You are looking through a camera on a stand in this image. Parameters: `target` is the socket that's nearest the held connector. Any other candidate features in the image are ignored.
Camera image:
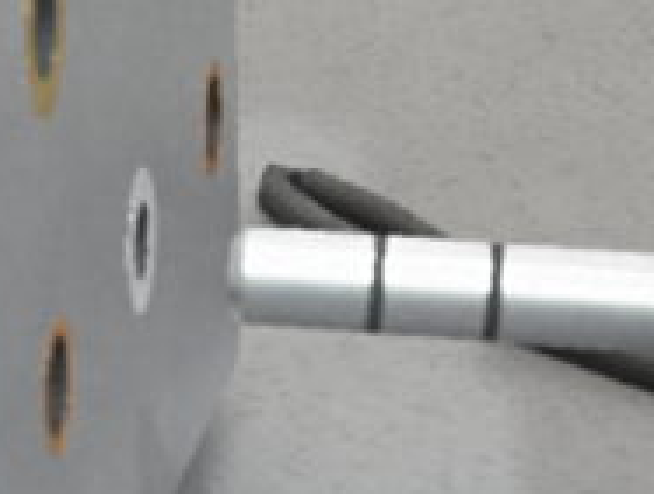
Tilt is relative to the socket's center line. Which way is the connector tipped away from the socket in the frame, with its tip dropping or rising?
rising

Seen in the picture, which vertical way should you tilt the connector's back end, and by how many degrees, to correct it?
Up, 2°

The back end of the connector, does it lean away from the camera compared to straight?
Yes

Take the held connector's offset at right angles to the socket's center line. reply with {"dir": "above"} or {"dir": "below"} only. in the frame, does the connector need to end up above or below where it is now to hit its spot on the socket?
{"dir": "below"}

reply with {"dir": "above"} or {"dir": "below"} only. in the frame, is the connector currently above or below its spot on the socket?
{"dir": "above"}

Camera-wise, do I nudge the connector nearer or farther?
nearer
